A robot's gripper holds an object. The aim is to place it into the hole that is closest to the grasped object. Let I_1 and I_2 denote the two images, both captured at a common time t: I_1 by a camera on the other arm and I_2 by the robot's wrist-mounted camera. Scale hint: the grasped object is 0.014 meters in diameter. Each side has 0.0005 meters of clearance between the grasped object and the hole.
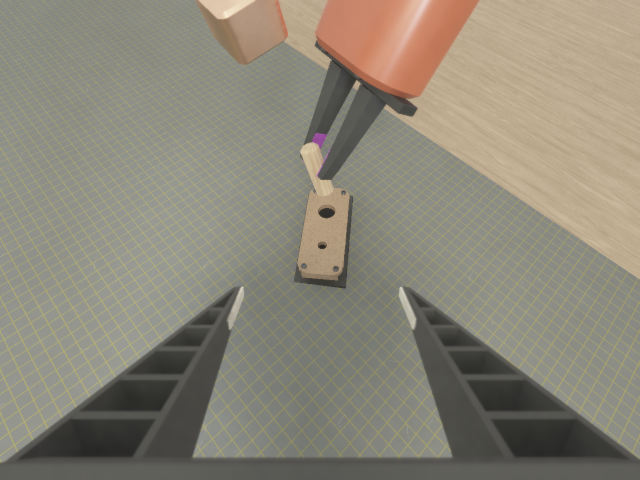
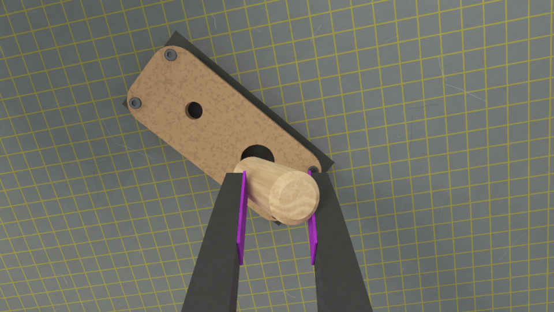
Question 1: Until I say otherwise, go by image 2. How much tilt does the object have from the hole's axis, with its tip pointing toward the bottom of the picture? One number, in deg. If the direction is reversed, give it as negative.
+6
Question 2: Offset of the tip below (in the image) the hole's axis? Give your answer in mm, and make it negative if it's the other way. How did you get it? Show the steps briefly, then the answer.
Tip at (250, 175), hole at (257, 161)
Gap along the axis ≈ 26.2 mm
Pushed straight in, it lands at (255, 160)
Its miss has a component of 1.5 px toward the top of the picture
Scale that way ≈ 2.25 px/mm
Offset = 1.5 / 2.25 = 0.7 mm
Final answer: -0.7
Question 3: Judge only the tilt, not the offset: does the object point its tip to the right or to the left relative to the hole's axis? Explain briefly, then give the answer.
Tip at (250, 175)
30 mm back along its center line: (280, 190)
If it were straight, that would be at (242, 203)
The difference has a component of 37.6 px to the right
At about 3.58 px/mm, that's 37.6 / 3.58 = 10.5 mm
Its back end leans asin(10.5 / 30) = 20° that way, so its tip points to the left
Final answer: left
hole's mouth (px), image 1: (326, 211)
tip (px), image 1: (326, 192)
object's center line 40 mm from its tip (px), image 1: (309, 149)
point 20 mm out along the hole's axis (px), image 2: (254, 173)
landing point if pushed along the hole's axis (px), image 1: (326, 212)
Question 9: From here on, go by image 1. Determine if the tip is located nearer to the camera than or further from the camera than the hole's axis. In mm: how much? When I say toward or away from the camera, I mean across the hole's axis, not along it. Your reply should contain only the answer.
nearer, 1.2 mm
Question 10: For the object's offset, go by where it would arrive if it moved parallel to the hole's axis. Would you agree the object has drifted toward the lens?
Yes
